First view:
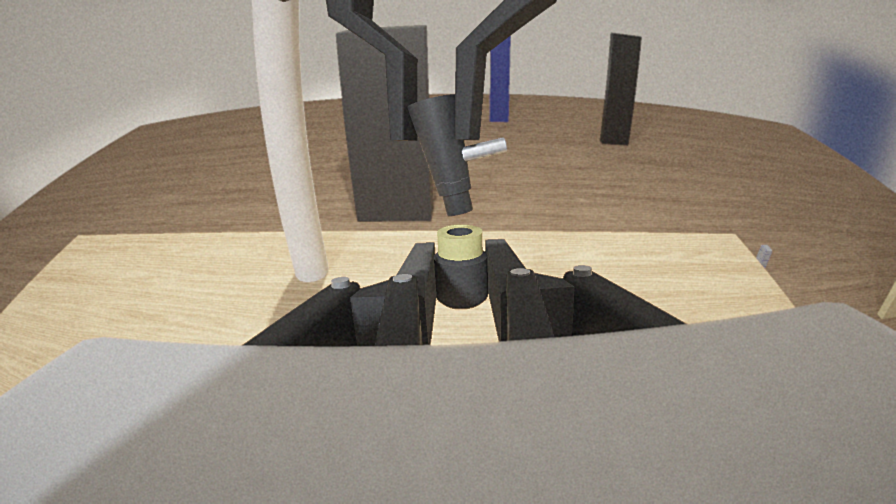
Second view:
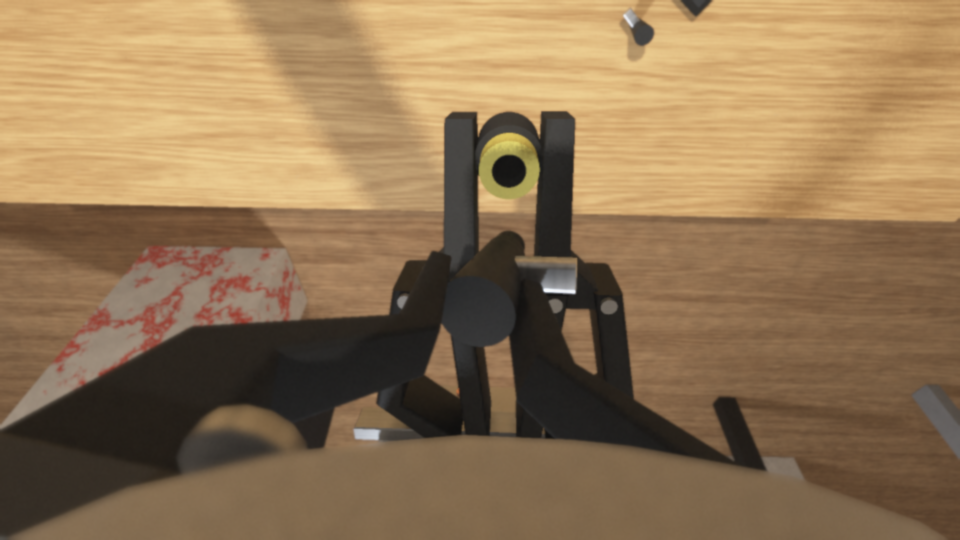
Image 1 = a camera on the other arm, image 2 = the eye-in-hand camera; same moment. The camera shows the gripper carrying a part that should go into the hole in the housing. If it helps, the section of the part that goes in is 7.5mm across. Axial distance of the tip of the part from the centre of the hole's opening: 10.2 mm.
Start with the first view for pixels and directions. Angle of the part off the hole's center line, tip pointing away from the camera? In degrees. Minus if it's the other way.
-7

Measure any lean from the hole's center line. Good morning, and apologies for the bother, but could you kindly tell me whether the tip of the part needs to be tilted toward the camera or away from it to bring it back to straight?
Away

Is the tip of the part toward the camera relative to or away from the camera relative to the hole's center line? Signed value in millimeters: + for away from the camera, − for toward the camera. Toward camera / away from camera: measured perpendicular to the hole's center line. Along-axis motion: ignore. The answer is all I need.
-14.3

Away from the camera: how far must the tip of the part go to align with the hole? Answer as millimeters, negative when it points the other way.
14.3

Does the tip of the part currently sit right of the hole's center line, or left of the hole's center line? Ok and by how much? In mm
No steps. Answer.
0.4 mm right
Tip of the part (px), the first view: (460, 212)
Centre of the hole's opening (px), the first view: (459, 231)
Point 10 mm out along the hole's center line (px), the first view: (458, 200)
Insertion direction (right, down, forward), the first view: [0.04, 0.93, 0.35]
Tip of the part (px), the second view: (509, 245)
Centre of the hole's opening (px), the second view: (509, 171)
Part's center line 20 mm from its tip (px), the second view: (490, 282)
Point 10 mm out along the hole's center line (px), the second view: (509, 187)
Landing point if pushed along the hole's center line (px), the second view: (509, 225)
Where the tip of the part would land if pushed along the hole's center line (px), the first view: (461, 247)
